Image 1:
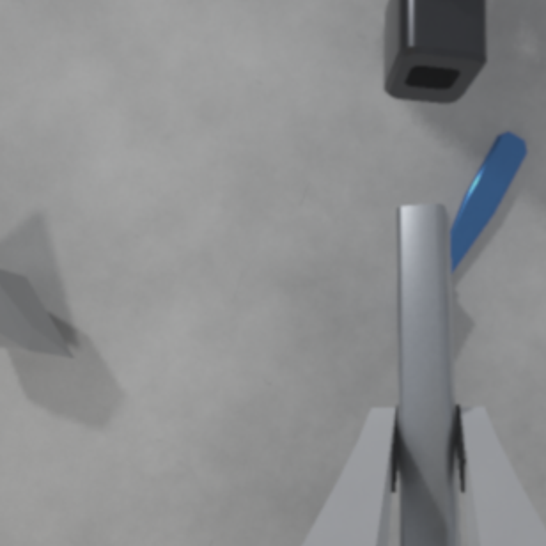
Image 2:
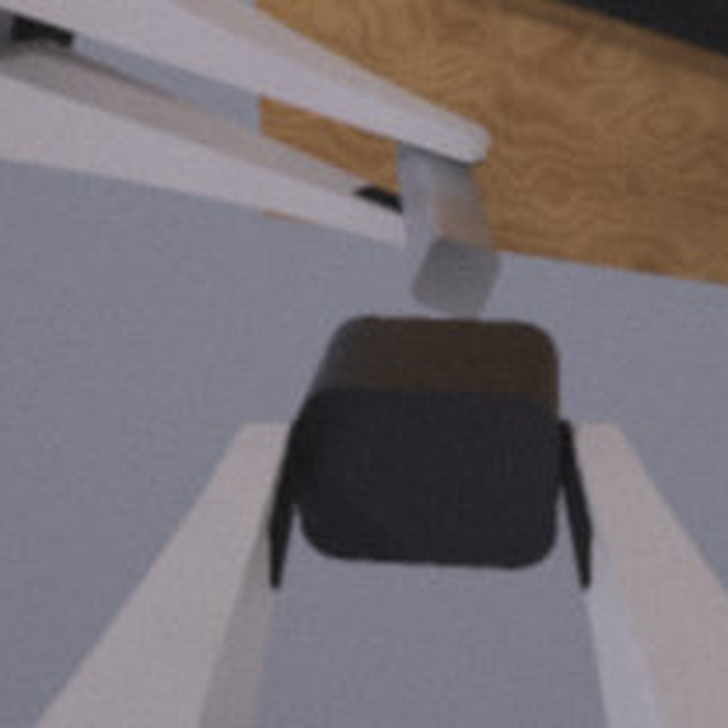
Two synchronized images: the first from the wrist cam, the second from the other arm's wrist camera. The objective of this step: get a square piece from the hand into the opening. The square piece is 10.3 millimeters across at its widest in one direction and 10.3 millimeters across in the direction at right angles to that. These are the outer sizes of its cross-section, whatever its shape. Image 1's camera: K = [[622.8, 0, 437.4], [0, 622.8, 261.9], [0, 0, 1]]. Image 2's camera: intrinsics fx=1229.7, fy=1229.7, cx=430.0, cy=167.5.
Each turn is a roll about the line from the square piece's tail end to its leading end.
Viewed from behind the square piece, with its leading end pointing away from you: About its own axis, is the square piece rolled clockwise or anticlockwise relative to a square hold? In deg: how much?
anticlockwise, 9°
